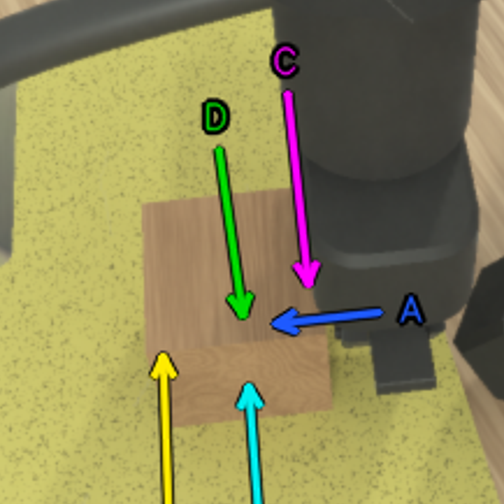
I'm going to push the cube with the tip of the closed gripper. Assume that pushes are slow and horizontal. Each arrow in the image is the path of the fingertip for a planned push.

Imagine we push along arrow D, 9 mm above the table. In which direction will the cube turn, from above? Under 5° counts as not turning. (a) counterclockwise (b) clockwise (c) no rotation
c

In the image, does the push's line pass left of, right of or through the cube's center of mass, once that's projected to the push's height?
Through it

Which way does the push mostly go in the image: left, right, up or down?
down

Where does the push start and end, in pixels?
From [218, 149] to [242, 315]
